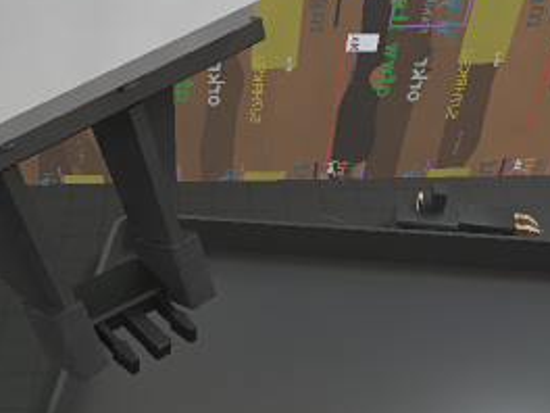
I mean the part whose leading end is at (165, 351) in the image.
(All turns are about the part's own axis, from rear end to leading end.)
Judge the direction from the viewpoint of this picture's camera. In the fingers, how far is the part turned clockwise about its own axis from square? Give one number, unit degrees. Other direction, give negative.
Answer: 6
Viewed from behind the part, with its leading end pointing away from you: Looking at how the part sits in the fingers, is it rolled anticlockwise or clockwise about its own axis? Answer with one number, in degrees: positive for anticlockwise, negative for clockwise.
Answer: 6
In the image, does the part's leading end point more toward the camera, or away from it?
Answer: toward
